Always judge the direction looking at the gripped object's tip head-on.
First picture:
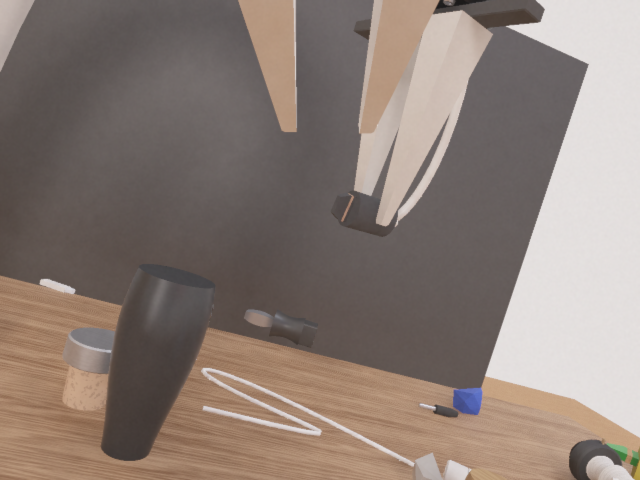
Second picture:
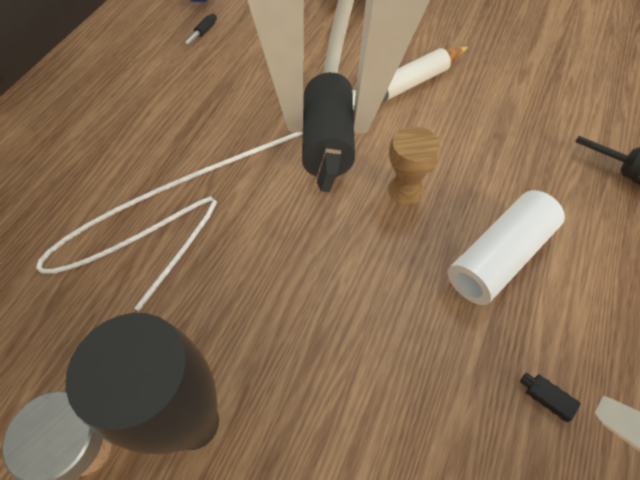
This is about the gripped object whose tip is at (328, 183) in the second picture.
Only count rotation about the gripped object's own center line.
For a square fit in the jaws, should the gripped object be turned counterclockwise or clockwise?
counterclockwise
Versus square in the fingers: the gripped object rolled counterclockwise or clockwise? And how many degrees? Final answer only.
clockwise, 10°
